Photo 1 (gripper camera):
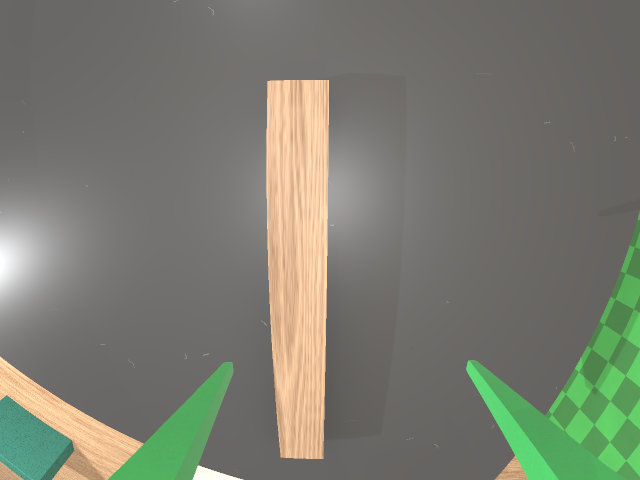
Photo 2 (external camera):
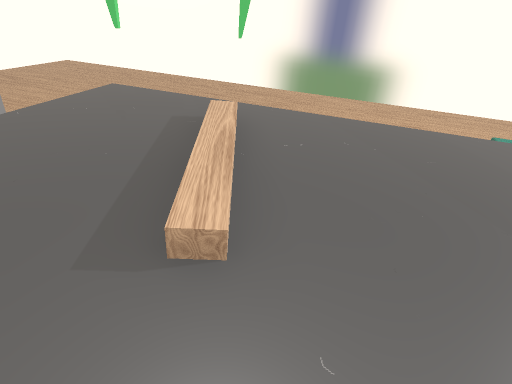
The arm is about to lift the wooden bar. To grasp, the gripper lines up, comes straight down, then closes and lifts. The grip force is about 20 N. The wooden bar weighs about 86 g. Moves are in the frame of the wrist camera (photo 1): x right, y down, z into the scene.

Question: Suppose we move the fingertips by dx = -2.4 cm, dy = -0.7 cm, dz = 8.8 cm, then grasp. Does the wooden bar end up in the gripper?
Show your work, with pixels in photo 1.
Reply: Open fingertips: (231, 296) and (363, 299)
Their height above the table: 0.9 cm
Way in: clear.
The fingers overlap it by 1.1 cm from their tips.
Width at the pads: 2.9 cm
Once gripped, the pads press on it head-on.
Weight: about 86 g
Center of mass: (299, 304), 0.3 cm horizontally from the middle of where it's gripped
The pads can hold that.
Answer: Yes
